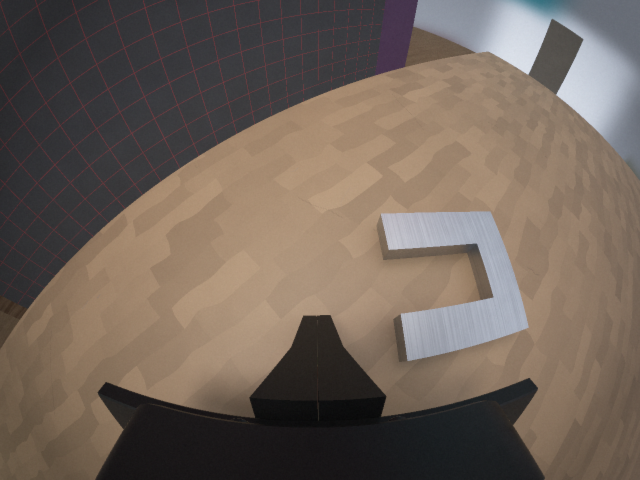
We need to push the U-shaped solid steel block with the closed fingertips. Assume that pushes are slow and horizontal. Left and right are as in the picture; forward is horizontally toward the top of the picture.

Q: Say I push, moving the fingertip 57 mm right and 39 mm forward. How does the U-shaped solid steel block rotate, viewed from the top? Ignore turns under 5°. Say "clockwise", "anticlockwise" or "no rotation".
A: clockwise

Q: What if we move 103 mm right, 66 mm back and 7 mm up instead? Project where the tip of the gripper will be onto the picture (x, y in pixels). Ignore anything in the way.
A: (528, 426)

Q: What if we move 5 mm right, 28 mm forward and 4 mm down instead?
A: (328, 267)

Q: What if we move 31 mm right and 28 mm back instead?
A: (391, 382)

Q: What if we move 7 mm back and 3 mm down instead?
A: (317, 340)
